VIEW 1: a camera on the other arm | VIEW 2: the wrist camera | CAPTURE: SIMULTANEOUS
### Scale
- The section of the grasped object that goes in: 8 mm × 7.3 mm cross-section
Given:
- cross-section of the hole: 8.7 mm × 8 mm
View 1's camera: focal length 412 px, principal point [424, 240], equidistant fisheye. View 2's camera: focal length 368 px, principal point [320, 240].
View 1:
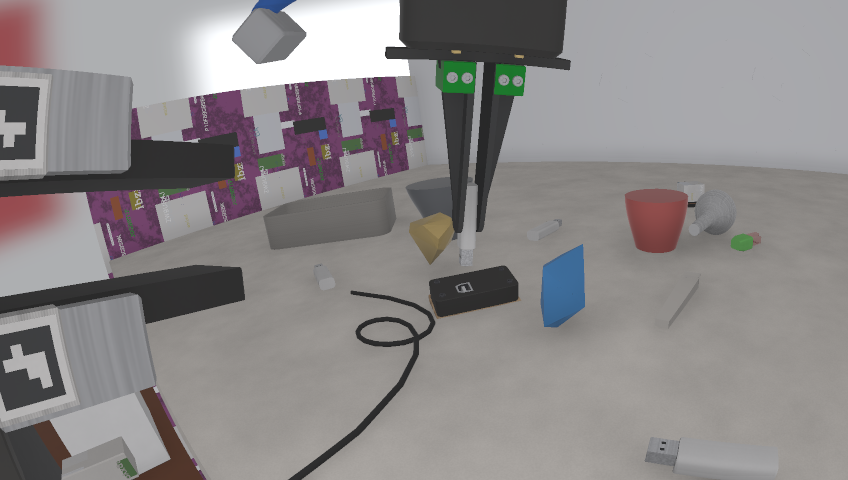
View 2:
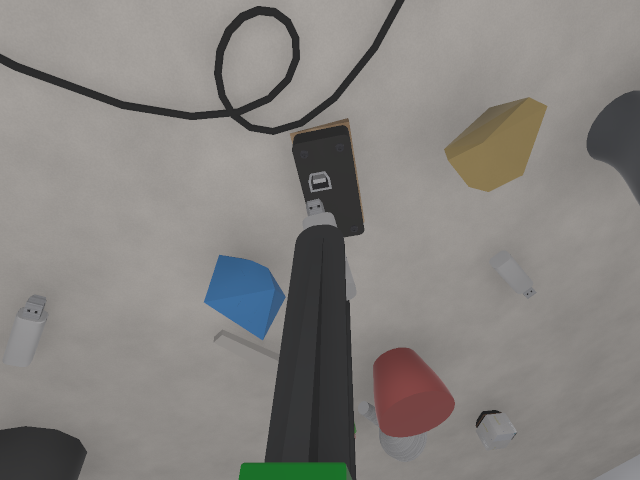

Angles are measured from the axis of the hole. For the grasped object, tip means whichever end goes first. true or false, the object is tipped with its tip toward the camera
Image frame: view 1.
true
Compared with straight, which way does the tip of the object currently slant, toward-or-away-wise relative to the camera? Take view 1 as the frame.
Toward the camera
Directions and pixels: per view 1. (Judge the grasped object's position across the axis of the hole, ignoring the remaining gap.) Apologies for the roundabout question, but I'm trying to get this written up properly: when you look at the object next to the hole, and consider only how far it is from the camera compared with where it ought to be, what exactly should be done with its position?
Move it farther from the camera
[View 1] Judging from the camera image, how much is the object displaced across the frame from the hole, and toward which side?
2.1 mm toward the right
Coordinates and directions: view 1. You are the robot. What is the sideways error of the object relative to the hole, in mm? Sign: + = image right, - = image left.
+2.1 mm
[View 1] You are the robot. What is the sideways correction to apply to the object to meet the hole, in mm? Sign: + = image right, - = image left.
-2.1 mm
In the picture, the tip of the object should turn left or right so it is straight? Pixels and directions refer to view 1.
right
